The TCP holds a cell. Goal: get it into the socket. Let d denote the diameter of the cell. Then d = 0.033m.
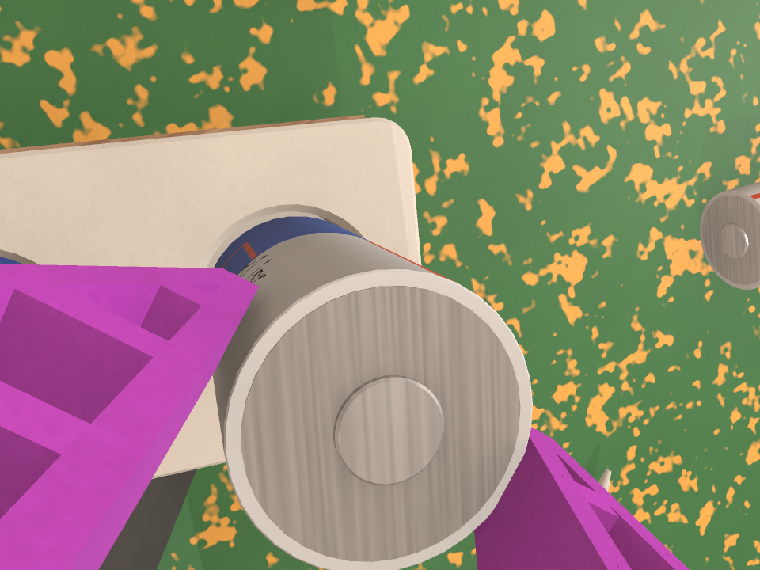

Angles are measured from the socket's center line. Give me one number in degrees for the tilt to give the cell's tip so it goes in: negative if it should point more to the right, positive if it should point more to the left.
+2°
